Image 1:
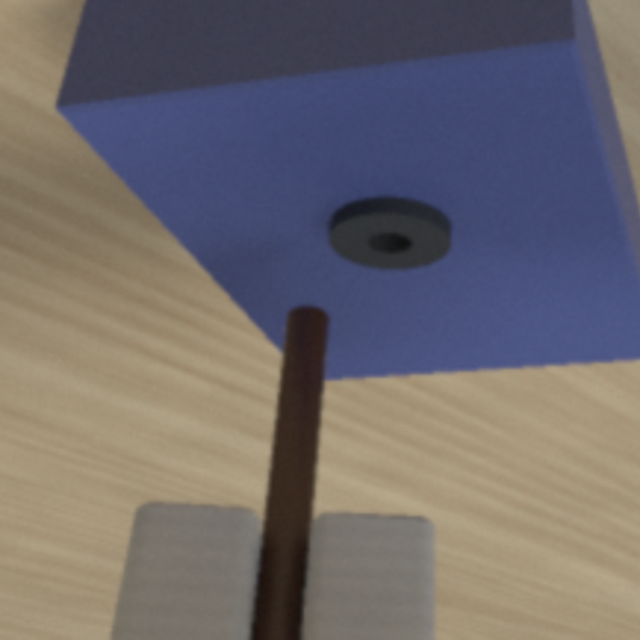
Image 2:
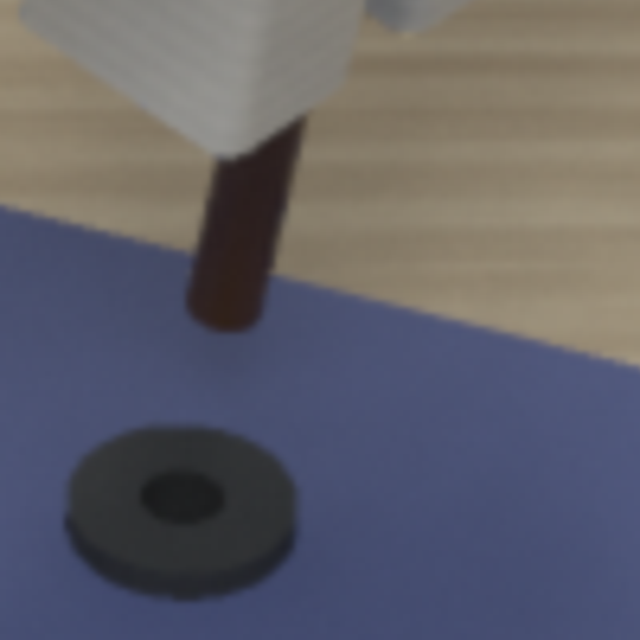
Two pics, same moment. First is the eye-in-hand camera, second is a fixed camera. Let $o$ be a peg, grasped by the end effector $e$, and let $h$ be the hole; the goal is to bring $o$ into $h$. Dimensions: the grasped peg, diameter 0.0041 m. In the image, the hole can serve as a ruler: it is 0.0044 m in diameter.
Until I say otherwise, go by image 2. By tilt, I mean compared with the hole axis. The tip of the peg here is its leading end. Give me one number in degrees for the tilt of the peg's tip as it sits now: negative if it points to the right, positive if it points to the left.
+7.0°
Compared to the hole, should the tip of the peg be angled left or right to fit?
Right.
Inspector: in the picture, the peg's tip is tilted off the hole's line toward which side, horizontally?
Left
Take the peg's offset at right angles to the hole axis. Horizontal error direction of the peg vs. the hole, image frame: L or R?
R
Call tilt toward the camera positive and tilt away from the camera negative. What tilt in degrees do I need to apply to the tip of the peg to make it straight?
+5.6°
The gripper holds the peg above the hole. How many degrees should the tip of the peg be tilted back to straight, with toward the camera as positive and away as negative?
+5.6°
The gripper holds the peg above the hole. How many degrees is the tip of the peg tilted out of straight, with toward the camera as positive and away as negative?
-5.6°
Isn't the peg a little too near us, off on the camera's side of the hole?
No
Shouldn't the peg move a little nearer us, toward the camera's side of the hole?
Yes
